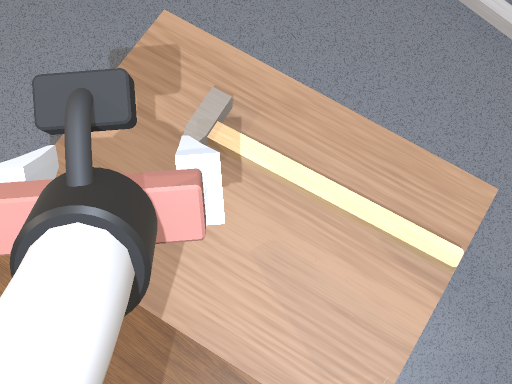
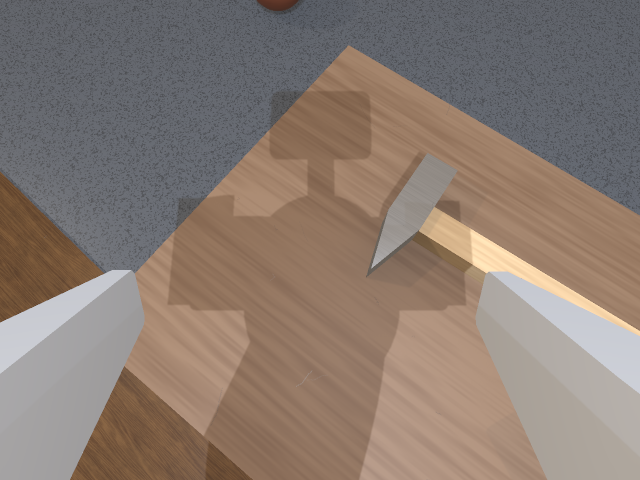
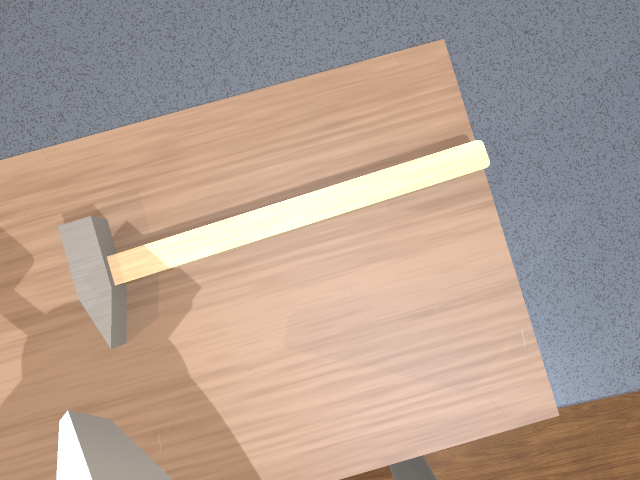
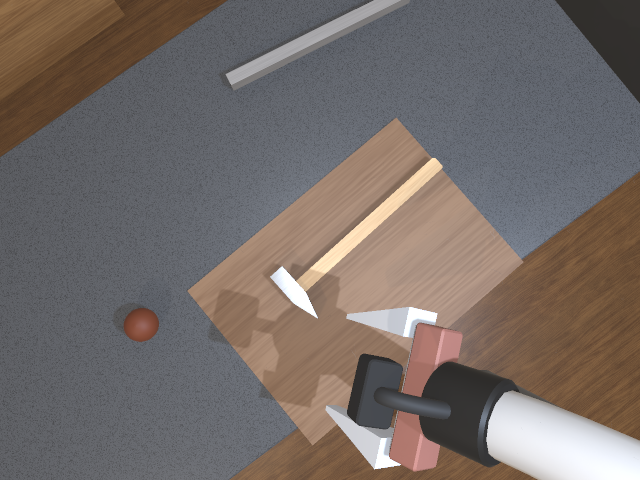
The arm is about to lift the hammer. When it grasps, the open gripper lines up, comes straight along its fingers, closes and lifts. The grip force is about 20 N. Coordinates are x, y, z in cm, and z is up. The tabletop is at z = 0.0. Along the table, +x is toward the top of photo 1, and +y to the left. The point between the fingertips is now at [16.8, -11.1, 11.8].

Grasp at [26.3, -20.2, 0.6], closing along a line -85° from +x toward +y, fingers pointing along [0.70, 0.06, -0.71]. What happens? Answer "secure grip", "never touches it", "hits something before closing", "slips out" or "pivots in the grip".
hits something before closing
